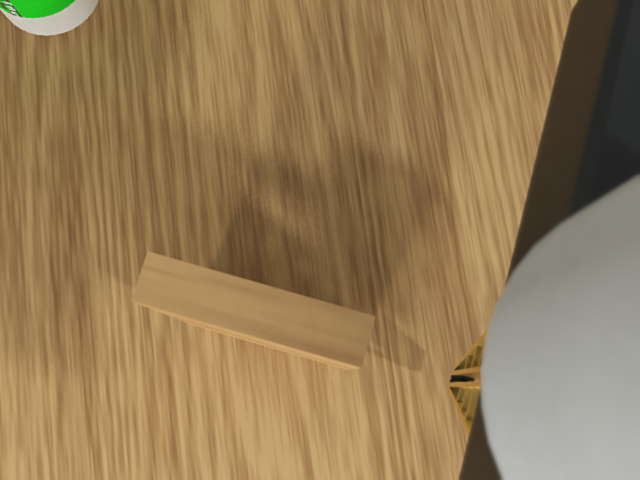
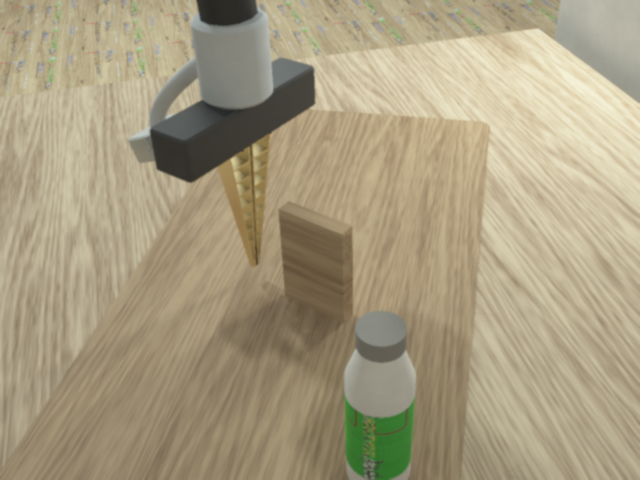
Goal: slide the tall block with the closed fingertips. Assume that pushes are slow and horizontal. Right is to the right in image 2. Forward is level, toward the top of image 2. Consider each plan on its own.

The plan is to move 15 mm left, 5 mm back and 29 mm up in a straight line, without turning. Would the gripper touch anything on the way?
No.

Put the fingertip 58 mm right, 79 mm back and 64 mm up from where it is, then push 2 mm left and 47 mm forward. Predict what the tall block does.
It starts to tip over.
